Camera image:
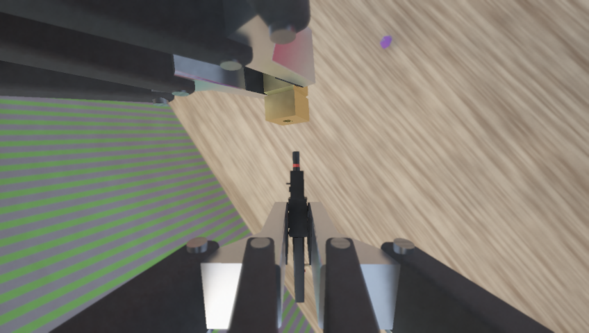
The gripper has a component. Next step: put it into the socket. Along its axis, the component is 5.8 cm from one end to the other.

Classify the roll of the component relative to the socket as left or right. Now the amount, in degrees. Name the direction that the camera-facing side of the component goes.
Unclear from this view: somewhere between 10.0° left and 42.0° right. A closer look or another angle would help.

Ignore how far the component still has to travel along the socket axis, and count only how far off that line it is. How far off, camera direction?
5.4 mm too far from the camera.

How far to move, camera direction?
5.4 mm toward the camera.

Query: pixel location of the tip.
[296, 151]

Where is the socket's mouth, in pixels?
[288, 121]

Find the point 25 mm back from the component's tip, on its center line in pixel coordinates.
[298, 213]

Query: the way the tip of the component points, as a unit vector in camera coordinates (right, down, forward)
[-0.02, -1.00, 0.04]

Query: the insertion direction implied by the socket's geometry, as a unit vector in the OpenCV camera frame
[-0.05, -1.00, 0.00]

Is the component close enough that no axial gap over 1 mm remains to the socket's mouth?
No

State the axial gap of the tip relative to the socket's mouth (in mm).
11.5

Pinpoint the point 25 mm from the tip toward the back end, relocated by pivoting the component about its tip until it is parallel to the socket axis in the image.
[300, 212]

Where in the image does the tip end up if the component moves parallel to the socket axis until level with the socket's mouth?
[295, 123]
